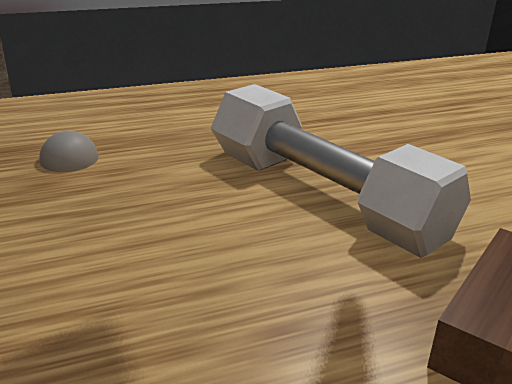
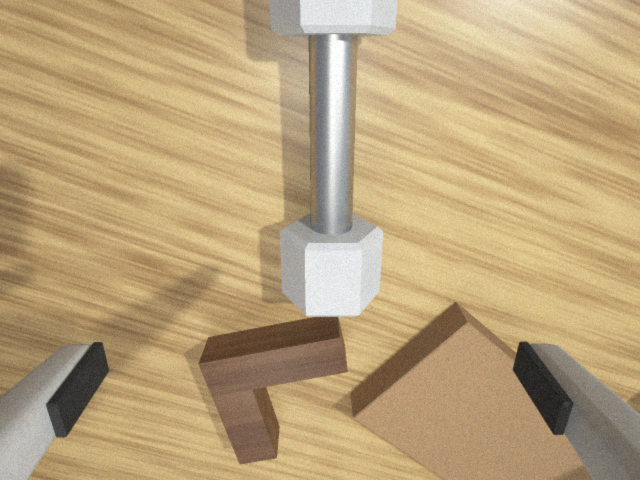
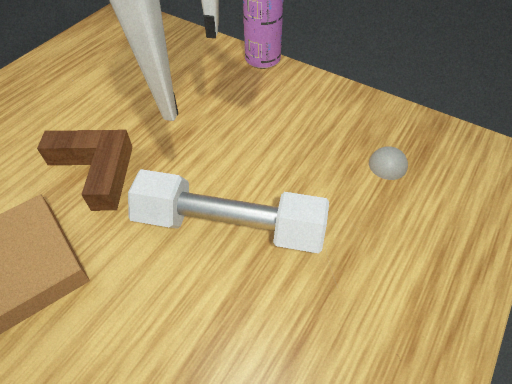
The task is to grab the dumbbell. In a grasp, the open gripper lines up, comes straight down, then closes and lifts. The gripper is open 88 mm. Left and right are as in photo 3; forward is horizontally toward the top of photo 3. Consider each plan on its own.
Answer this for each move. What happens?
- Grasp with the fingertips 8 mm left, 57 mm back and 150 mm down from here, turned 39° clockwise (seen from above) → A finger hits the dumbbell on the way in.
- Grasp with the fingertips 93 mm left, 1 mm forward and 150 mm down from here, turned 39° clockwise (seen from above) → A finger hits the dumbbell on the way in.
